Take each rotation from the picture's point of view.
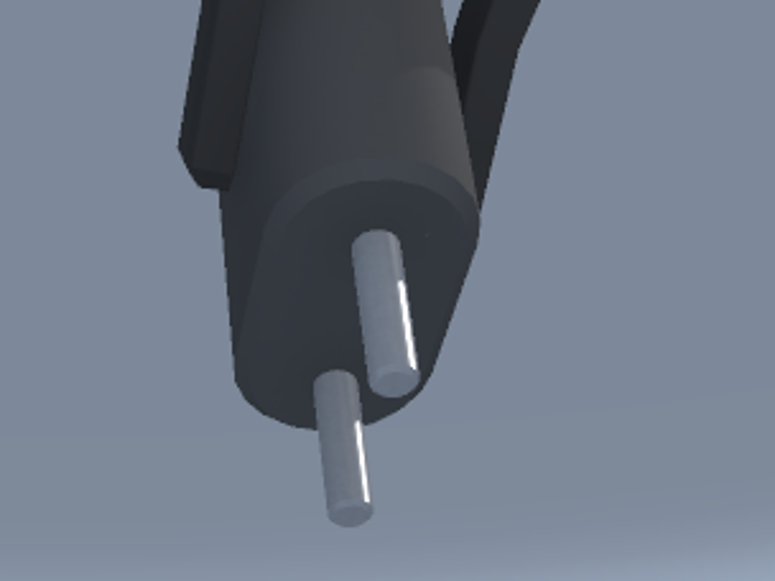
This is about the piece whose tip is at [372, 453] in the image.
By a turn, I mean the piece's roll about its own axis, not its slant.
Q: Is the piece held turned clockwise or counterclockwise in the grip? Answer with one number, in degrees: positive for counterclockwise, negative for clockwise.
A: 5.7
